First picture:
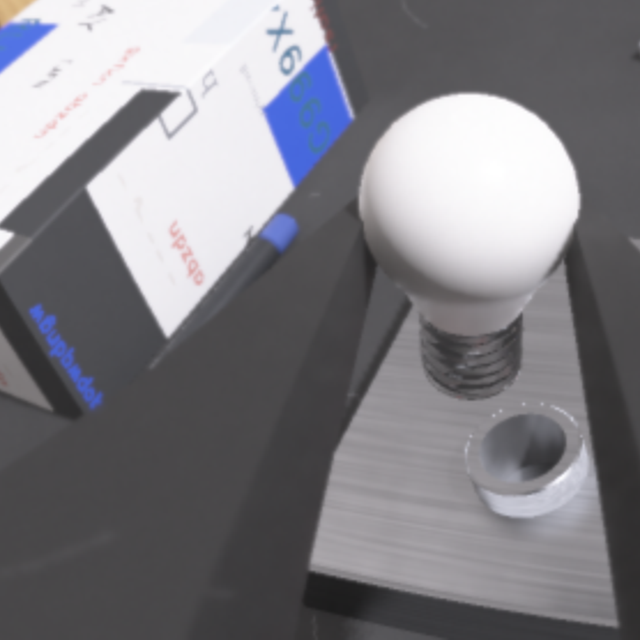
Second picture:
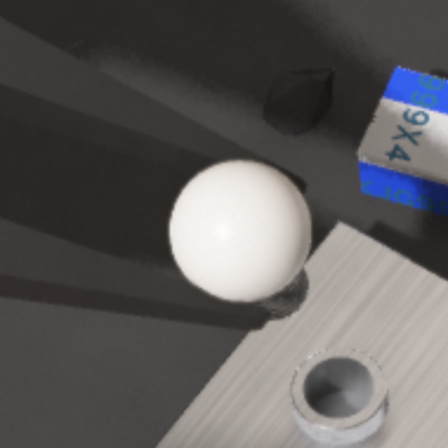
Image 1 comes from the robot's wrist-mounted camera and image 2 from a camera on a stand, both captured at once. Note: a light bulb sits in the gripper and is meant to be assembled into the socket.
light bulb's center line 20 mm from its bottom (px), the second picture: (252, 251)
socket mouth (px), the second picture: (338, 387)
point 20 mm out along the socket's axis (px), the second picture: (332, 335)
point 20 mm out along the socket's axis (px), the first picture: (495, 367)
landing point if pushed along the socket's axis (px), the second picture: (289, 375)
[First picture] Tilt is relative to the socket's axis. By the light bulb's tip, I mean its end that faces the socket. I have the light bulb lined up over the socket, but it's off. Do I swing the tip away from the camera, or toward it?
Toward the camera.
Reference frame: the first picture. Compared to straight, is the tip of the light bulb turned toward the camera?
No
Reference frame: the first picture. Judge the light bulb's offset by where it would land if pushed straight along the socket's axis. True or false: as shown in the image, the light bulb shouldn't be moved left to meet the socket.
True
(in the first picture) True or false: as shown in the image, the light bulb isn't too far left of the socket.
False
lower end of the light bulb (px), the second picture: (275, 288)
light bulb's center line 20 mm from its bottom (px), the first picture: (470, 262)
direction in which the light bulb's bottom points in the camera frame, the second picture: [0.18, 0.40, 0.90]
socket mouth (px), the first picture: (522, 447)
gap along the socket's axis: 32.7 mm
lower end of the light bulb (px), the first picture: (471, 363)
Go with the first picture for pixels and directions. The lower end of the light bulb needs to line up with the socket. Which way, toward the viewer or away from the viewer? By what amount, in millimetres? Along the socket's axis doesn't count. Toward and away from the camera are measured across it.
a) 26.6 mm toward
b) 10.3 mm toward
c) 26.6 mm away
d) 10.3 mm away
d
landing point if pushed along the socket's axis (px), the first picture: (521, 499)
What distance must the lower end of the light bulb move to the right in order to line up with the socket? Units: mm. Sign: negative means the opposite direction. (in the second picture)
9.7
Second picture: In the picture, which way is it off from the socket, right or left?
left
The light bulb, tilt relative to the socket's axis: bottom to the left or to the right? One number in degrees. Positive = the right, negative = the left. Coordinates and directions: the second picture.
9
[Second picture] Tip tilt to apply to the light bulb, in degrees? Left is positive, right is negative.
+9°
